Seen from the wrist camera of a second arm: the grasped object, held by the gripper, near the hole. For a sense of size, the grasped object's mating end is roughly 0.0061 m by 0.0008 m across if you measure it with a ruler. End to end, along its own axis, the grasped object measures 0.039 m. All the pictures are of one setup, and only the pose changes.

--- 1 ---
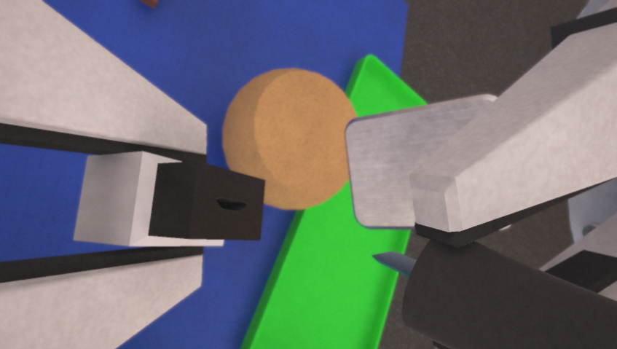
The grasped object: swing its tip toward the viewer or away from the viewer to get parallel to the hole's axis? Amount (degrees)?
toward, 11.7°

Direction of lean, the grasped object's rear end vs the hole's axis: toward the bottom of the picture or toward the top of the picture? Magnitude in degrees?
down, 17.9°

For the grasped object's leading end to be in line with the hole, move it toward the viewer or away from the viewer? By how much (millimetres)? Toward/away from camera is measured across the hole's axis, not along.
toward, 3.6 mm

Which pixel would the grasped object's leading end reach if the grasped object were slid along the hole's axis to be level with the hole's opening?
x=244, y=243

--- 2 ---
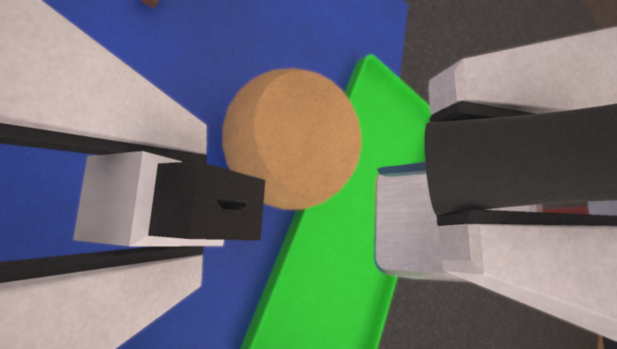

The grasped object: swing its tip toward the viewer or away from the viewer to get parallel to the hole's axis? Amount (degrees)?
away, 1.8°

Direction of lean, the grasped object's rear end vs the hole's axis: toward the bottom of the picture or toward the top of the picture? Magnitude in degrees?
up, 3.6°

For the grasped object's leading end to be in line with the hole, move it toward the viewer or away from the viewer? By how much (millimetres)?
toward, 6.4 mm

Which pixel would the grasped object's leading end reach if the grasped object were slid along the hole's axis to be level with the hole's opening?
x=258, y=176
